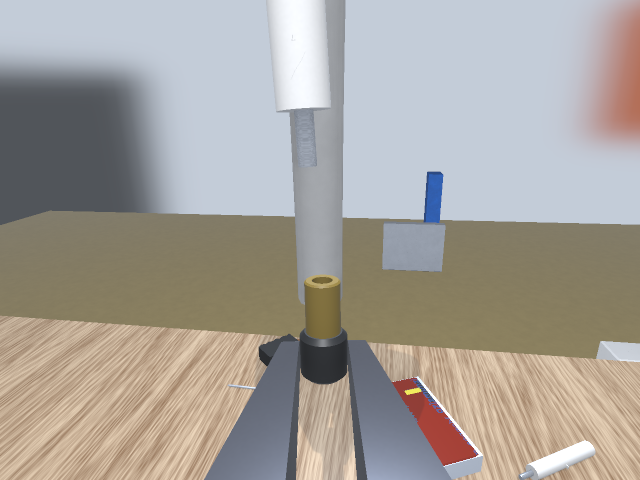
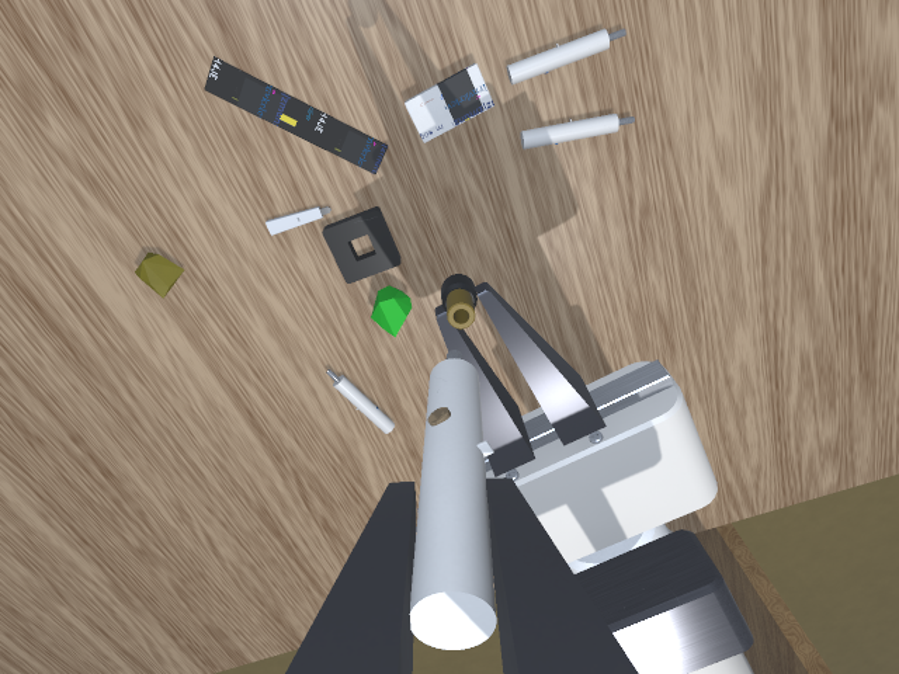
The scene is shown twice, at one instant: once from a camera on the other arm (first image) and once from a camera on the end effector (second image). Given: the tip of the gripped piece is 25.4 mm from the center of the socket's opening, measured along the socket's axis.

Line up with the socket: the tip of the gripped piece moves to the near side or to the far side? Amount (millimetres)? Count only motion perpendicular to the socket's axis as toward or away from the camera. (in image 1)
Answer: 1.1 mm to the near side
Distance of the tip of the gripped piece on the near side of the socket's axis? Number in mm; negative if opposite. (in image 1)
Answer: -1.1
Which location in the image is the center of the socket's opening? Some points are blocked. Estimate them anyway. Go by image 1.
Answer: (322, 280)
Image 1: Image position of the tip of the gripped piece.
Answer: (307, 166)
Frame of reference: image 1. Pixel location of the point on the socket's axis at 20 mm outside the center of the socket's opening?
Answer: (320, 192)
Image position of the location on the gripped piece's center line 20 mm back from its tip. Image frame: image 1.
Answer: (300, 66)
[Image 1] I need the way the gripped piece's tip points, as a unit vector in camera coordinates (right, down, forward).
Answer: [0.07, 0.96, 0.25]
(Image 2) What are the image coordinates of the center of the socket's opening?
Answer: (461, 316)
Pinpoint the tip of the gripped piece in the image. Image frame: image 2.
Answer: (454, 356)
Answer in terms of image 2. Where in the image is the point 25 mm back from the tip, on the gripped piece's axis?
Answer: (454, 413)
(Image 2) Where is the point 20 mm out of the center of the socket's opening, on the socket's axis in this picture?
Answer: (464, 345)
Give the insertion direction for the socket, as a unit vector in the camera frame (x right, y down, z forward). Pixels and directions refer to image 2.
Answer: [-0.02, -0.41, 0.91]
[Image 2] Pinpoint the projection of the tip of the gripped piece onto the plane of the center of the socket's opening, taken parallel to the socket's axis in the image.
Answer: (451, 317)
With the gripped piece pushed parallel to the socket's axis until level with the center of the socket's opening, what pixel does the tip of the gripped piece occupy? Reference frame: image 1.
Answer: (311, 278)
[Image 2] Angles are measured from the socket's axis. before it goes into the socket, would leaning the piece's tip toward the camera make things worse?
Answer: yes
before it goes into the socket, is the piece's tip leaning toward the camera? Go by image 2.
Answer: yes
